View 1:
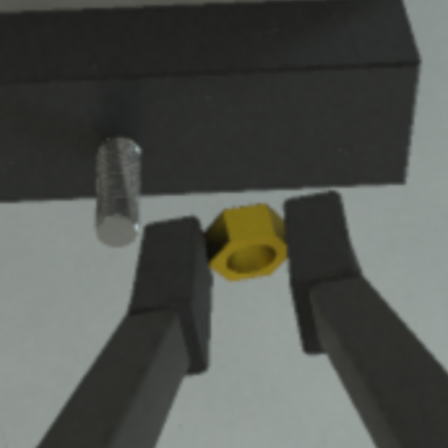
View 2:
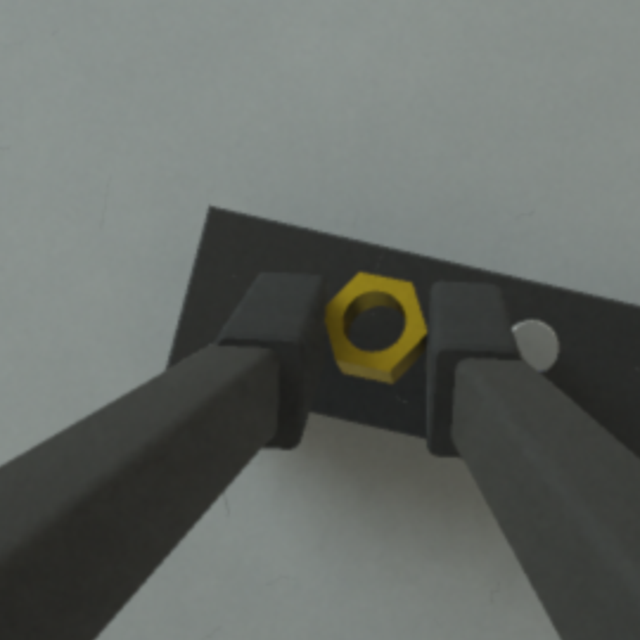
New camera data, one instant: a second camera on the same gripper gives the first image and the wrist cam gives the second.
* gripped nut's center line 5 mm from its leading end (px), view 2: [375, 325]
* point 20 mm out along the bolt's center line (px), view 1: [115, 317]
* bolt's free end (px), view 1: [117, 232]
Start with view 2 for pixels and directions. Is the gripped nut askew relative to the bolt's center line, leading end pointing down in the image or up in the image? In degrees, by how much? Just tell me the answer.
down, 14°
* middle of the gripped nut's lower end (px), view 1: [243, 226]
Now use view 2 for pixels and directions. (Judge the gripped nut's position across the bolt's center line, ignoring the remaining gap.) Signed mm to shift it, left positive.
-22 mm
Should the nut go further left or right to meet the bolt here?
right
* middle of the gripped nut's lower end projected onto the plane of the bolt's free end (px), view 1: [242, 212]
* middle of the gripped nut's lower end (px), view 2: [379, 335]
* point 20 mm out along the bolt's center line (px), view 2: [551, 342]
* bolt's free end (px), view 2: [532, 347]
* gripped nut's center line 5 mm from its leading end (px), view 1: [249, 250]
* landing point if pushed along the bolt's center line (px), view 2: [380, 336]
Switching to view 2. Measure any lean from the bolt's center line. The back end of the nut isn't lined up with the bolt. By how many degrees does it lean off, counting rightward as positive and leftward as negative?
-5°
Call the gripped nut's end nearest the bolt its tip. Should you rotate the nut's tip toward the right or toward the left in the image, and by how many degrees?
Toward the left, 5°
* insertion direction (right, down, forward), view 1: [-0.05, -0.69, 0.72]
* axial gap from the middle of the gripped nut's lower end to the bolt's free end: 3 mm
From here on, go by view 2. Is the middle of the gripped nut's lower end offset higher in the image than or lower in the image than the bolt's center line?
higher
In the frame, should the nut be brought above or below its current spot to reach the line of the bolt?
Below
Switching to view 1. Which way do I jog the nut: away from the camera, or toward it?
away
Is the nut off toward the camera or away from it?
toward
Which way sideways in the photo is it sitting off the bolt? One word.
right
